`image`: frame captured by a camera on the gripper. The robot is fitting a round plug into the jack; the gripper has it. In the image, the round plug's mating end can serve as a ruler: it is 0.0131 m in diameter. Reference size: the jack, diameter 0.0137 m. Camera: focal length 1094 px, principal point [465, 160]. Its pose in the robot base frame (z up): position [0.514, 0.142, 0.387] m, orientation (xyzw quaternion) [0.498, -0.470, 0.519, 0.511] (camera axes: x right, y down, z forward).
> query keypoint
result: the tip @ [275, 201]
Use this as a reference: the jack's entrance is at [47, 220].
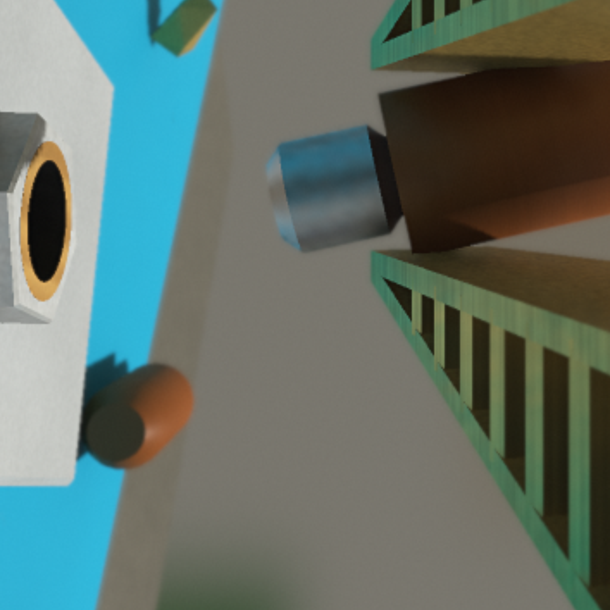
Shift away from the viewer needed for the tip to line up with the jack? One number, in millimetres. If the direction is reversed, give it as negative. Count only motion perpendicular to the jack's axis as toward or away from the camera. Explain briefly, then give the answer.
Tip at [275, 201], jack at [47, 220]
Gap along the axis ≈ 25.1 mm
Pushed straight in, it lands at [53, 197]
Its miss has a component of 4.8 px away from the viewer
Scale that way ≈ 2.81 px/mm
Offset = 4.8 / 2.81 = 1.7 mm
Final answer: -1.7
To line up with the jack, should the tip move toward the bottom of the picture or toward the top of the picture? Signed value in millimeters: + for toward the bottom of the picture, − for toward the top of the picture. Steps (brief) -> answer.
Tip at [275, 201], jack at [47, 220]
Gap along the axis ≈ 25.1 mm
Pushed straight in, it lands at [53, 197]
Its miss has a component of 23.3 px toward the top of the picture
Scale that way ≈ 8.9 px/mm
Offset = 23.3 / 8.9 = 2.6 mm
Final answer: +2.6
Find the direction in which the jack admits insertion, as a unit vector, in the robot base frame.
[0.00, 0.00, -1.00]
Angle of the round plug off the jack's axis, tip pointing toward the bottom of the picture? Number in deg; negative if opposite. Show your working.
Tip at [275, 201]
30 mm back along its center line: [529, 146]
If it were straight, that would be at [535, 206]
The difference has a component of 59.8 px toward the top of the picture
At about 8.58 px/mm, that's 59.8 / 8.58 = 7.0 mm
Its tail end leans asin(7.0 / 30) = 13° that way, so its tip points toward the bottom of the picture
Final answer: +13
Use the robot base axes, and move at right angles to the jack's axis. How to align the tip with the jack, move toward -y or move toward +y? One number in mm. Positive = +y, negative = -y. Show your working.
Move toward the bottom of the picture ≈ 2.6 mm, along [-1.00, 0.02, 0.00]
Move away from the viewer ≈ -1.7 mm, along [-0.02, -1.00, 0.00]
y: 2.6 × 0.02 + -1.7 × -1.0 = 1.8 mm
Final answer: +1.8
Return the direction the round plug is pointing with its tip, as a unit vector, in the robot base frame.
[-0.23, -0.01, -0.97]
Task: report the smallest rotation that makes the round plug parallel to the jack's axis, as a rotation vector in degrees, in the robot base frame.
[0, -13, 0]
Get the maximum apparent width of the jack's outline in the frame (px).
122 px
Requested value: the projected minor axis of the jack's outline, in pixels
39 px
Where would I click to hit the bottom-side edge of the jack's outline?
[45, 282]
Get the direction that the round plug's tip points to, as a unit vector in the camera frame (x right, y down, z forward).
[-0.98, 0.21, -0.06]
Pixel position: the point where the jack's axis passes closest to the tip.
[273, 224]
